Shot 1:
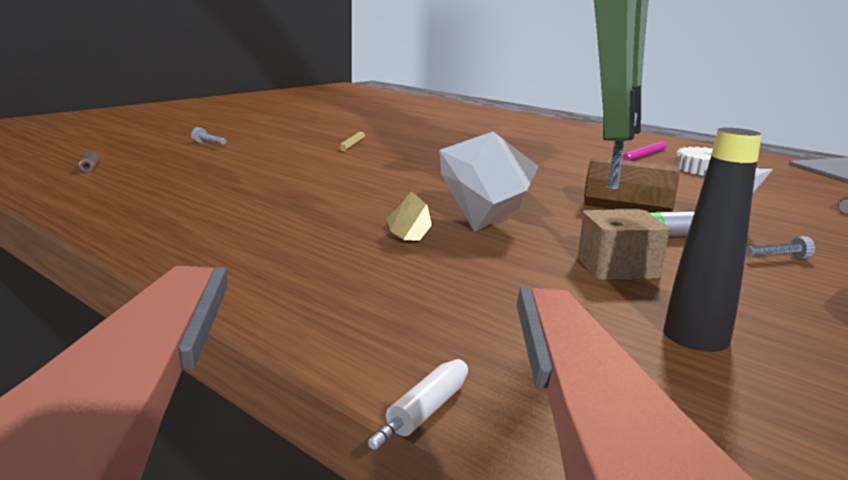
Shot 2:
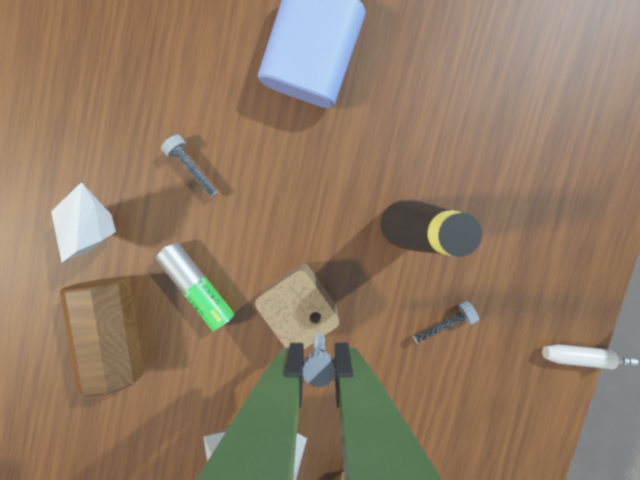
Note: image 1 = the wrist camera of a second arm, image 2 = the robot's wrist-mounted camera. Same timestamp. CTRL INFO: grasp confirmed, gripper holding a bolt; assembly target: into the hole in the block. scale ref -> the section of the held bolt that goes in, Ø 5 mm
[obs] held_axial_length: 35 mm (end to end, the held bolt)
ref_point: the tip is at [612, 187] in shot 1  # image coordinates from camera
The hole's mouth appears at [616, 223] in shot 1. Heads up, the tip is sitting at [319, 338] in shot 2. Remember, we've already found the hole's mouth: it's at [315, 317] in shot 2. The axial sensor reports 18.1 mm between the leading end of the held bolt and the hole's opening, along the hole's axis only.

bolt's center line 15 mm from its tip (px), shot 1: [617, 156]
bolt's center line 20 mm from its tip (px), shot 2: [319, 355]
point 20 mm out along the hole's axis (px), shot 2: [315, 330]
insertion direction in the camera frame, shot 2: [0.00, -0.10, 1.00]
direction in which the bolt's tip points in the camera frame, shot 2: [0.00, -0.10, 1.00]
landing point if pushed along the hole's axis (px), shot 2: [319, 325]
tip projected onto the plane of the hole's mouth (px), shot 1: [607, 223]

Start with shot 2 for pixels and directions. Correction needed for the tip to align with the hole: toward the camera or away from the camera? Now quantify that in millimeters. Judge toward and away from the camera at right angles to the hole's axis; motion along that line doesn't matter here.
4.0 mm toward

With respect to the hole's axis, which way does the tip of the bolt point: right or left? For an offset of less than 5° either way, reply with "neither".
neither

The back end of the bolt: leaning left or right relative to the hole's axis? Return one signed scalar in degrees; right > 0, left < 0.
0

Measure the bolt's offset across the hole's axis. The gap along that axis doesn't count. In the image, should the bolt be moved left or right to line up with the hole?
Left

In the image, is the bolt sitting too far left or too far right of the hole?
Right
